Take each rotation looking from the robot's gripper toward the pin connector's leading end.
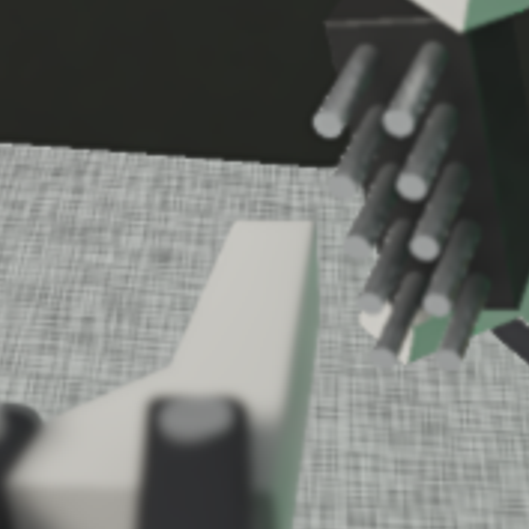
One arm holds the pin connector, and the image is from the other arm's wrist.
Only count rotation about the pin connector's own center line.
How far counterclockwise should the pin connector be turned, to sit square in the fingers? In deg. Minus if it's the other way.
18
